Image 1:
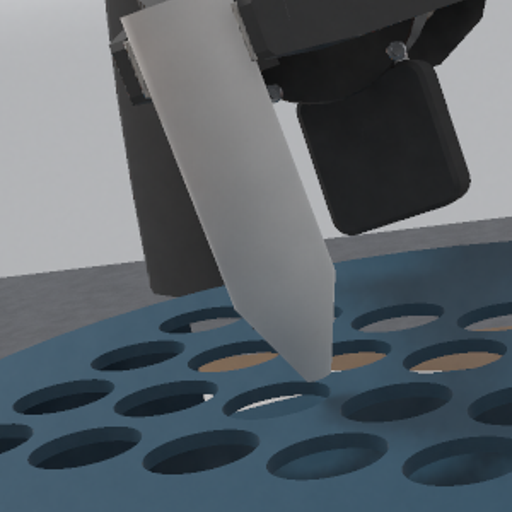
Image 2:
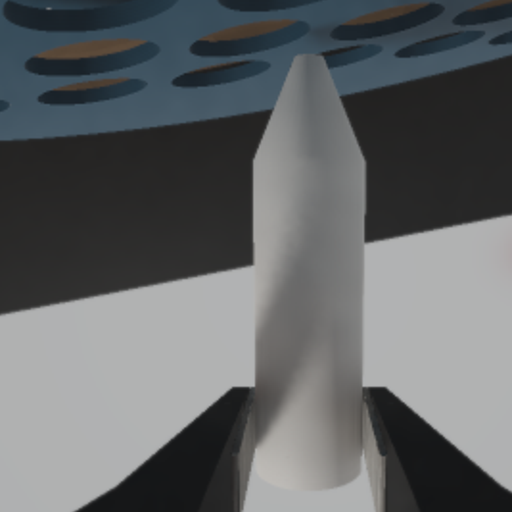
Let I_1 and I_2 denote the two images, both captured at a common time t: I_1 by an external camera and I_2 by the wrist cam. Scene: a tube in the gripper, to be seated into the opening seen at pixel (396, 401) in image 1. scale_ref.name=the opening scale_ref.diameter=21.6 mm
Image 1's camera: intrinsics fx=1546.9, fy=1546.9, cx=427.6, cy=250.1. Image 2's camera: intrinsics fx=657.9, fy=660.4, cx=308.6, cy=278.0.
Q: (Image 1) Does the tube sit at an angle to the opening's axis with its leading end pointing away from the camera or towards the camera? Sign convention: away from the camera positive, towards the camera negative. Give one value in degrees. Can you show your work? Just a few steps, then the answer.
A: If it were straight, the tube would be seen about 73° from end-on
It's seen about 76° from end-on
Its back end leans 76 - 73 = 3° away from the camera, so its leading end points towards the camera
=> -3

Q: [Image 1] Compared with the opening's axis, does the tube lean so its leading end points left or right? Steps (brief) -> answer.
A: Leading end at (318, 376)
50 mm back along its center line: (225, 134)
If it were straight, that would be at (274, 122)
The difference has a component of 51.2 px left
At about 5.38 px/mm, that's 51.2 / 5.38 = 9.5 mm
Its back end leans asin(9.5 / 50) = 11° that way, so its leading end points right
=> right

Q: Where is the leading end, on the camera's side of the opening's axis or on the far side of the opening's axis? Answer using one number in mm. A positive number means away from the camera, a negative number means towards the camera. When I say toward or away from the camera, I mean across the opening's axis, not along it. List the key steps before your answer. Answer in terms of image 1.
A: Image 1: leading end at (318, 376), opening at (396, 401)
Image 2: leading end at (309, 56), opening at (386, 23)
Let g be the gap along the axis, d the offset away from image 1's camera, and s the offset to the right in image 1
s ≈ -13.8 mm
In image 1 it looks 7.2 mm out along the axis: 0.95 g + 0.31 d + 0.01 s = 7.2
In image 2 it looks 2.5 mm out along the axis: 0.98 g - 0.21 d - 0.01 s = 2.5
Solving: g = 4.5 mm, d = 9.8 mm
=> 9.8
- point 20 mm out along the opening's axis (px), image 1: (379, 300)
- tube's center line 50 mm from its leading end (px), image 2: (309, 332)
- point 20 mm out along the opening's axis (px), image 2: (405, 130)
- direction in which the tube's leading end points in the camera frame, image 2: [0.00, -0.99, -0.14]
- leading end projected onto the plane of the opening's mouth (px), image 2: (304, 31)
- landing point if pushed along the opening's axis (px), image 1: (322, 398)
